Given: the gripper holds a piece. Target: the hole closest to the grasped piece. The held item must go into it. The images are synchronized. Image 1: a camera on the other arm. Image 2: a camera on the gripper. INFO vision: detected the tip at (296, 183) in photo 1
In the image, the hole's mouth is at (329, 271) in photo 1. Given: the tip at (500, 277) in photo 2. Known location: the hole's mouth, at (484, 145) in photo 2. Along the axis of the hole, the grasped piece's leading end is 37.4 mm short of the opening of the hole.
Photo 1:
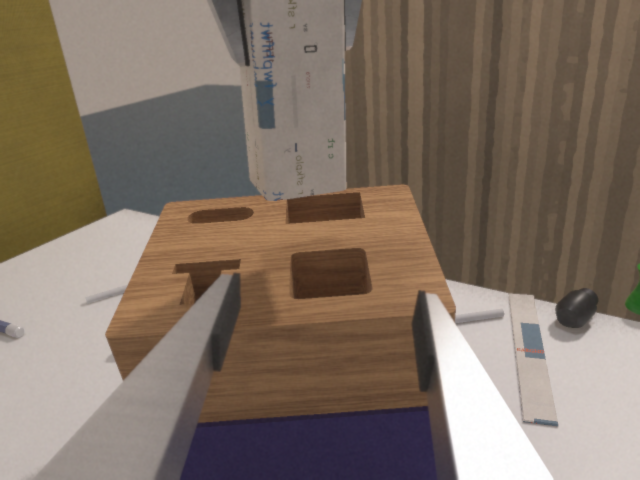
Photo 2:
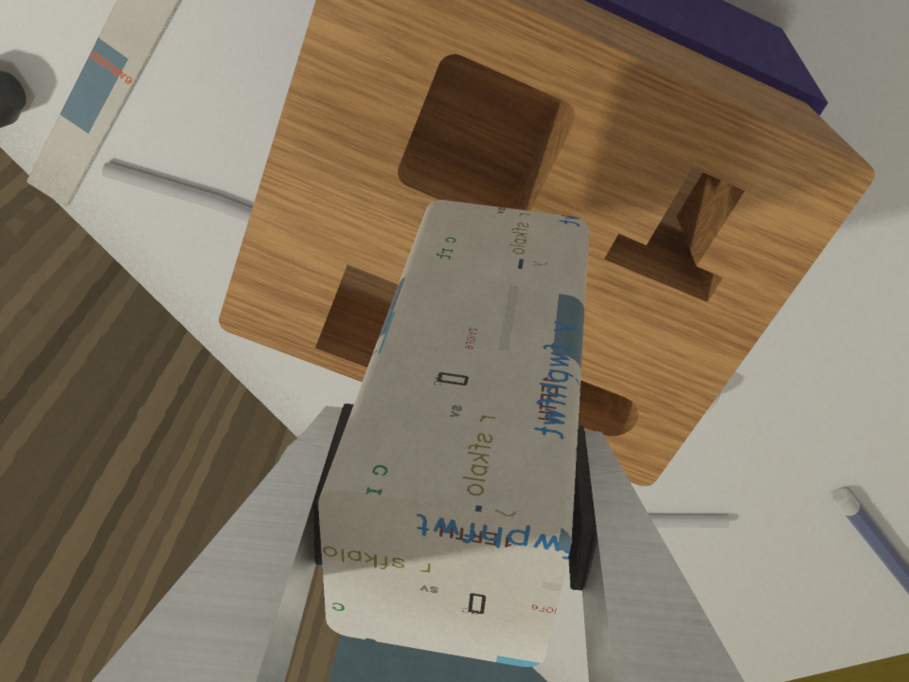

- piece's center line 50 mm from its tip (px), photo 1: (289, 58)
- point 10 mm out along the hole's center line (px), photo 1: (327, 252)
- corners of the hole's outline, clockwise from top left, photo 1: (290, 252), (364, 247), (373, 293), (289, 299)
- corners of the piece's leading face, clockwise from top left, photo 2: (426, 197), (591, 218), (568, 349), (421, 328)
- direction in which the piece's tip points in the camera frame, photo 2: [0.15, -0.61, 0.78]
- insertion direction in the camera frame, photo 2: [0.06, -0.52, 0.85]
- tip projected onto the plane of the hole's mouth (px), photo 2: (503, 209)
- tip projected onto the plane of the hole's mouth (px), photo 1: (304, 256)
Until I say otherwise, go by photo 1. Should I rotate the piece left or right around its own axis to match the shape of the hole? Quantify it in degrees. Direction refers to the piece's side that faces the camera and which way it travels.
left, 18°
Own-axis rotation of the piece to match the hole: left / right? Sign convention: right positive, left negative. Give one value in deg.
-18
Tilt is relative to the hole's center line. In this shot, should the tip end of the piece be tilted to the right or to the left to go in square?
It should be tilted to the right.
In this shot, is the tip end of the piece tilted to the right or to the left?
It's tilted to the left.
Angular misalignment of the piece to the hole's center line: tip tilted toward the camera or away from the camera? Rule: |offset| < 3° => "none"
toward
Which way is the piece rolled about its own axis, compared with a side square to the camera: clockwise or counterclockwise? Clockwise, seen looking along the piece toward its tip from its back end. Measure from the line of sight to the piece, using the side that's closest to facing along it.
counterclockwise
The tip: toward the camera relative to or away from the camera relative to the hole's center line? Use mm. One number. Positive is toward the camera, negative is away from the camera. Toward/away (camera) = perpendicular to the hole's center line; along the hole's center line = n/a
-13.6
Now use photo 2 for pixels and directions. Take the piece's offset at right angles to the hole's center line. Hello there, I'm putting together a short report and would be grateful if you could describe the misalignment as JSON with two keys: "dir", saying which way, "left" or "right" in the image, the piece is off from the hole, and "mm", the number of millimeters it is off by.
{"dir": "right", "mm": 5.8}
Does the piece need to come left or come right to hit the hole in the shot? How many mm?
Left, 5.8 mm
